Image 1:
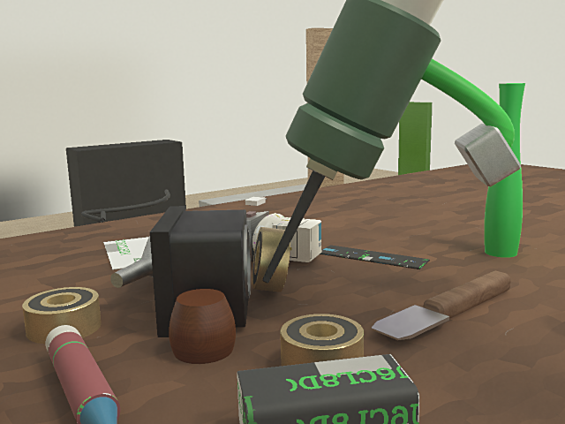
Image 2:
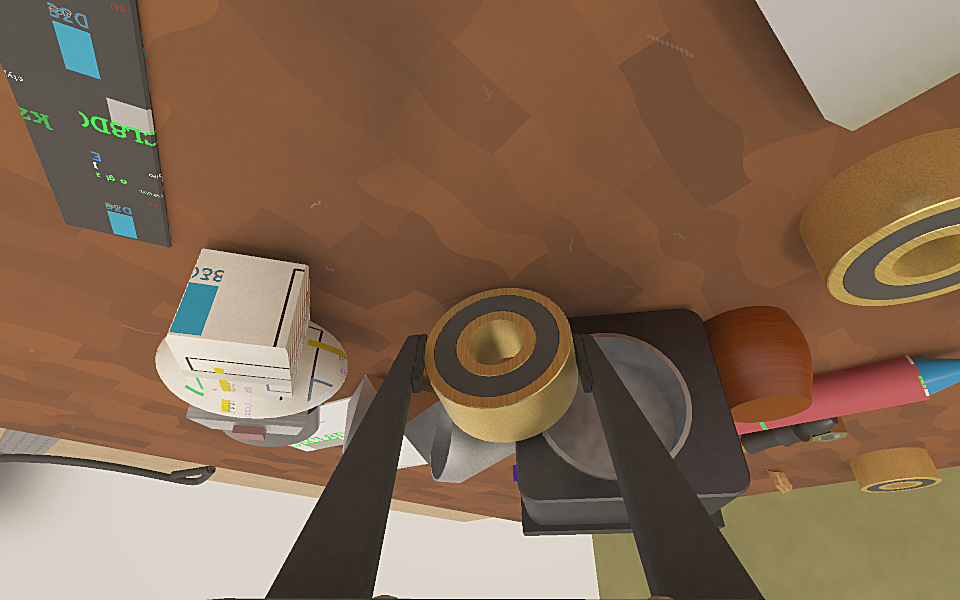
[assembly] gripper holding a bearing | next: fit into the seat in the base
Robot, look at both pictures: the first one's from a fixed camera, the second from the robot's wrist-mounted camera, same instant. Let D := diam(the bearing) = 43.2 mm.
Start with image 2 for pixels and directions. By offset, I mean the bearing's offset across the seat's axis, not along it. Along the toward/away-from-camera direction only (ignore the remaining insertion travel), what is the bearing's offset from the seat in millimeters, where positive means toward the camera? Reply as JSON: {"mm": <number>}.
{"mm": -5.2}
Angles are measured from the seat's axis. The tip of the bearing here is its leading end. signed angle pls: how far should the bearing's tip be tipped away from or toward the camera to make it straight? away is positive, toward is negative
+10.1°
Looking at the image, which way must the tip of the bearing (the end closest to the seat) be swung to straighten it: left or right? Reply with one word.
left
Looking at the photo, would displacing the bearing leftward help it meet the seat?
No
